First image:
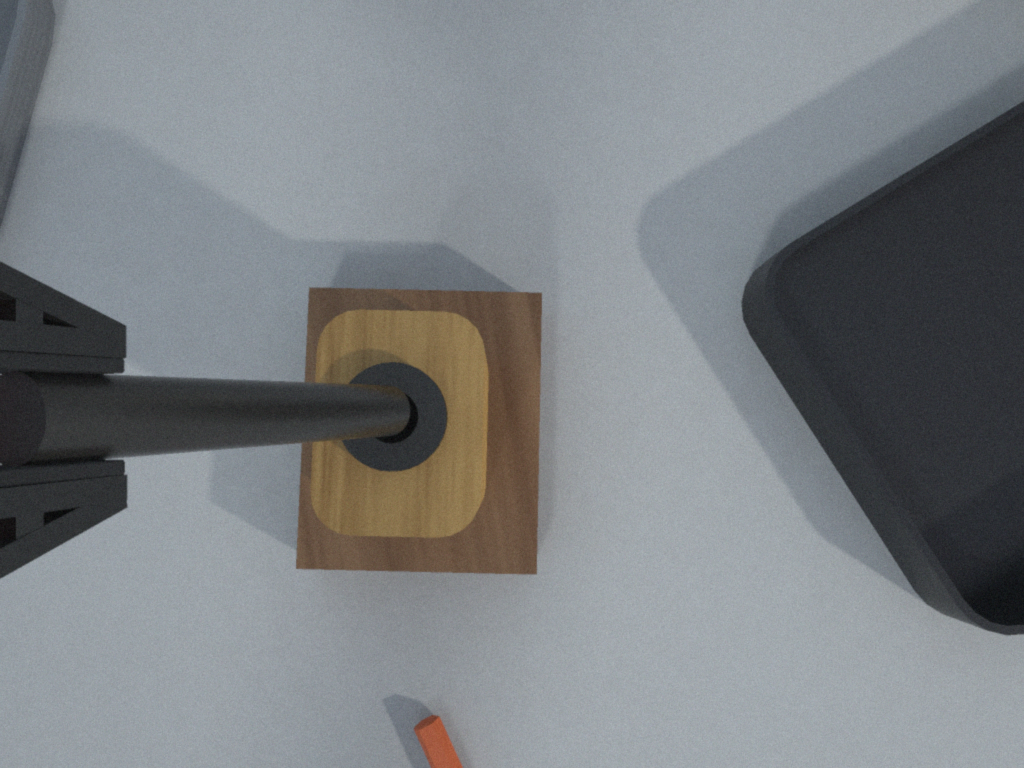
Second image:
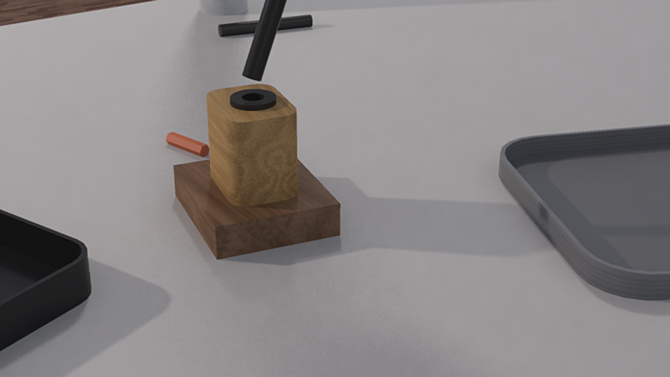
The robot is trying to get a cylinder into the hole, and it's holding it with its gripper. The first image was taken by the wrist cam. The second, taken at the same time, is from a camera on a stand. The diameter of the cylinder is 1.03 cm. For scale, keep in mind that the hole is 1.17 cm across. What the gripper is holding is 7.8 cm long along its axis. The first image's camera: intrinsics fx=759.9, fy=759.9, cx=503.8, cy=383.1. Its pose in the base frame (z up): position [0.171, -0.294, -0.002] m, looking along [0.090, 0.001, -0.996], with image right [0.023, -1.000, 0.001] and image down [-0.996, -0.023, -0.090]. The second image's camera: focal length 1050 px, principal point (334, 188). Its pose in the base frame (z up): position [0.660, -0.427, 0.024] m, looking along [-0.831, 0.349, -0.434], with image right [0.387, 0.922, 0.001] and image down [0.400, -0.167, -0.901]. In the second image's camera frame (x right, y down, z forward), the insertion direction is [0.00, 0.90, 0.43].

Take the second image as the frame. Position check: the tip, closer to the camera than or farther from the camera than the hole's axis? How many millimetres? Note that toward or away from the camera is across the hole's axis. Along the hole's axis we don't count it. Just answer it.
closer, 0.9 mm
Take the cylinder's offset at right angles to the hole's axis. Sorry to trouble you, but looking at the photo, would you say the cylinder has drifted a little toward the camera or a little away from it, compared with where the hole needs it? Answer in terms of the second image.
toward
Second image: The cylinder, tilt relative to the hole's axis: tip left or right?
left
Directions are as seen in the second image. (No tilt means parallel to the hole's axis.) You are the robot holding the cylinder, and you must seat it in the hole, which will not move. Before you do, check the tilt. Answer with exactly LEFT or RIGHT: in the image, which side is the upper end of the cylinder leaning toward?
RIGHT
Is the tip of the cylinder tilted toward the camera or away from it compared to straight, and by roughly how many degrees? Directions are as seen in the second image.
Toward the camera, 11°
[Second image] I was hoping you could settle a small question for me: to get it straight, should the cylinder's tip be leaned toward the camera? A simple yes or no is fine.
No
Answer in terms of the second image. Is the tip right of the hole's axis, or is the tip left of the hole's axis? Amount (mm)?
left, 0.5 mm
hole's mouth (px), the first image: (391, 416)
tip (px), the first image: (387, 410)
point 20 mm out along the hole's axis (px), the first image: (376, 411)
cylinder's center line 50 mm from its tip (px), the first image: (206, 414)
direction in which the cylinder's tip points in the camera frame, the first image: [0.37, 0.02, 0.93]
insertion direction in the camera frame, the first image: [0.00, 0.09, 1.00]
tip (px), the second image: (251, 77)
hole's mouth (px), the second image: (253, 96)
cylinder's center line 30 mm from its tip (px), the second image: (269, 21)
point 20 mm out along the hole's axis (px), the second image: (251, 59)
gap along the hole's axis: 10.6 mm
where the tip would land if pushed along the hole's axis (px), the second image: (252, 97)
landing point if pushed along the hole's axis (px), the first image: (395, 413)
